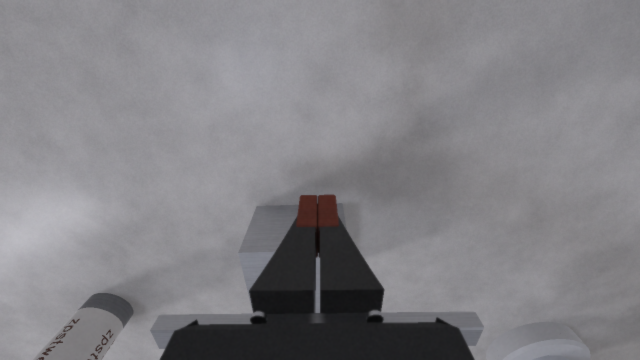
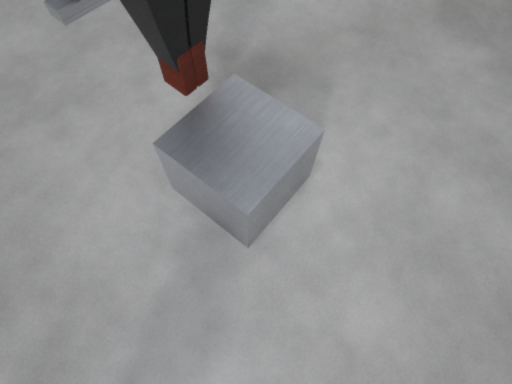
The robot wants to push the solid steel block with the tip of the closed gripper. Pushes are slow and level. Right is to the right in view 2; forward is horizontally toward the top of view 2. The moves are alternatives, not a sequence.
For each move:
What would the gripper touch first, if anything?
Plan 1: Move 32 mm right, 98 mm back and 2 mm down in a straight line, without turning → The solid steel block
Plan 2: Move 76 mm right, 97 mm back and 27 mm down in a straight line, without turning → The solid steel block
